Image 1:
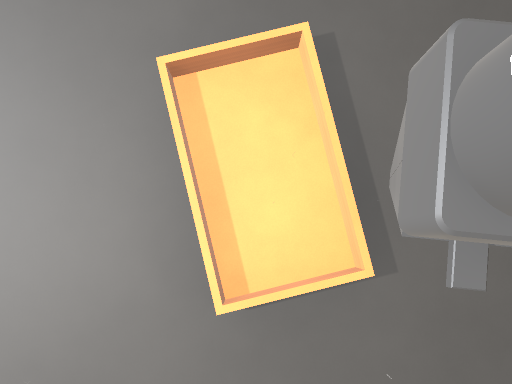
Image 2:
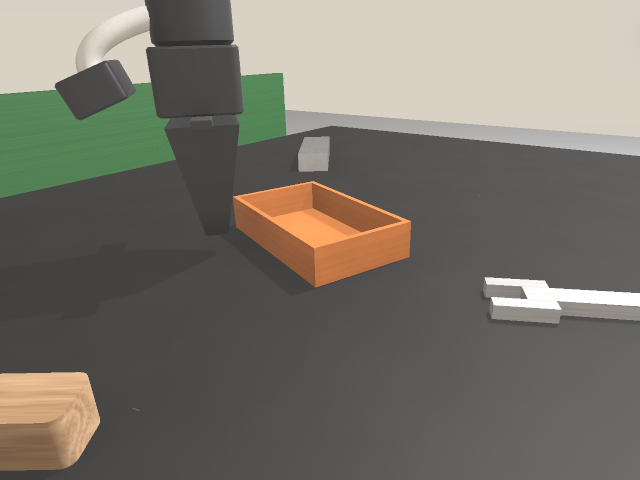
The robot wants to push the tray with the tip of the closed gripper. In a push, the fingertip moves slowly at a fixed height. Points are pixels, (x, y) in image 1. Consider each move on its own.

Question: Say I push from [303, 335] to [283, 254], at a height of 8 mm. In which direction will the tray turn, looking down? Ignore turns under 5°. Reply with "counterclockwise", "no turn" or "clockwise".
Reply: no turn

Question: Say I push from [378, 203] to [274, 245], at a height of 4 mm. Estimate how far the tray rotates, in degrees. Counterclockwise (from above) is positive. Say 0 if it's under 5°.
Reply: -36

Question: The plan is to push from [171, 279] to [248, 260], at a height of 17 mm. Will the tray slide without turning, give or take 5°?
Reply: No

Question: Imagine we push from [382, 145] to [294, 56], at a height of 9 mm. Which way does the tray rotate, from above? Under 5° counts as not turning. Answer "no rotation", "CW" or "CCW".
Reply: CCW

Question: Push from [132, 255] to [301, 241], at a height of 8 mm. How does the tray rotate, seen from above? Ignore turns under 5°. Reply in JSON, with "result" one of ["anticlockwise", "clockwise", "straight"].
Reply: {"result": "anticlockwise"}

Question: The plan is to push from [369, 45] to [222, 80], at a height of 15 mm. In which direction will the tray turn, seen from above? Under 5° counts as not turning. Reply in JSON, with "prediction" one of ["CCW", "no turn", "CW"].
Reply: {"prediction": "CCW"}

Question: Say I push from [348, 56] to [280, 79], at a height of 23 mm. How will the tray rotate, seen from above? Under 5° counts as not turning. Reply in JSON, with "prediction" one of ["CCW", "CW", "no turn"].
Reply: {"prediction": "CCW"}
